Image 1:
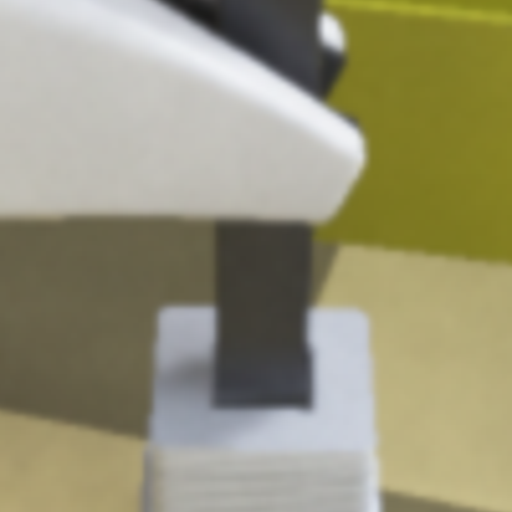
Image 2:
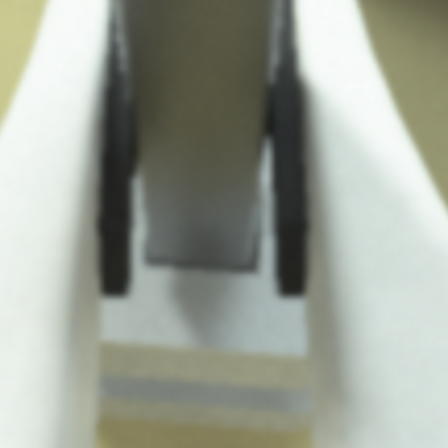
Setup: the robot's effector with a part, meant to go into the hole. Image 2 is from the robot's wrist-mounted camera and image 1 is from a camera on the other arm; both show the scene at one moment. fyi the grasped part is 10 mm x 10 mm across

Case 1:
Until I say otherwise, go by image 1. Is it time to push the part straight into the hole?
Yes. It's lined up and straight, so slide it straight in.
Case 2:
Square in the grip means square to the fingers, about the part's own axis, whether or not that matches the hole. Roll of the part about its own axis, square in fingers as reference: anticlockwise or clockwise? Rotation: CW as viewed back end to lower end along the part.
clockwise
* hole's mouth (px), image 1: [263, 375]
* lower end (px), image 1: [260, 362]
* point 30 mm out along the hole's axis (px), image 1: [269, 149]
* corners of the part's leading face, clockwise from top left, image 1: [215, 332], [305, 334], [306, 393], [213, 391]
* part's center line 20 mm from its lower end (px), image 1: [264, 214]
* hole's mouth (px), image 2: [205, 204]
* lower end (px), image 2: [203, 203]
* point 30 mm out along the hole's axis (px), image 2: [205, 117]
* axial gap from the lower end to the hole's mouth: 1.8 mm
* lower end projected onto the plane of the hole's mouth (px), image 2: [203, 208]
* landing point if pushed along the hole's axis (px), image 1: [260, 374]
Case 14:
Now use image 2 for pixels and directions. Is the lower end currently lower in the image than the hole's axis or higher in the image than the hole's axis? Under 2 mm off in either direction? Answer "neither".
neither
